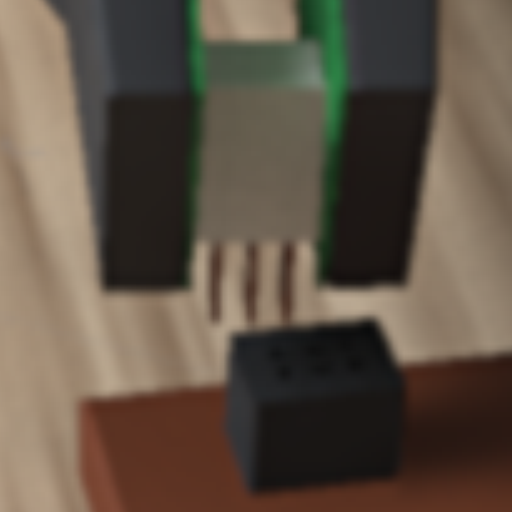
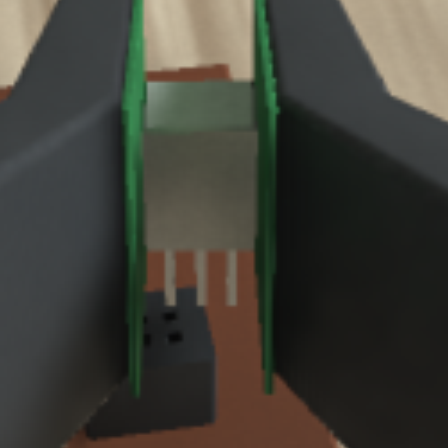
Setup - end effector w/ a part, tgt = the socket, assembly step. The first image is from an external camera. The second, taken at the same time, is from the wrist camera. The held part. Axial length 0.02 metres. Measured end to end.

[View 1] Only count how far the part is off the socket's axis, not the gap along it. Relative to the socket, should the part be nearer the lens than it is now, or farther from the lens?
Farther

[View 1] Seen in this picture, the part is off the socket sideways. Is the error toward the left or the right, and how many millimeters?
Toward the left, 5.0 mm

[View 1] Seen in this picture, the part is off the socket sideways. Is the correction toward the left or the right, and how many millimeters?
Toward the right, 5.0 mm

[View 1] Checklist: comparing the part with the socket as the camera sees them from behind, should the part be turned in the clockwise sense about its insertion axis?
No

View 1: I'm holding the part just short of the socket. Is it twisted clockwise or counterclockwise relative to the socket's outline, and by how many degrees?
Clockwise, 9 degrees.

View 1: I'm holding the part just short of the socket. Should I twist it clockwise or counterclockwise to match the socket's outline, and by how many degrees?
Counterclockwise, 9 degrees.
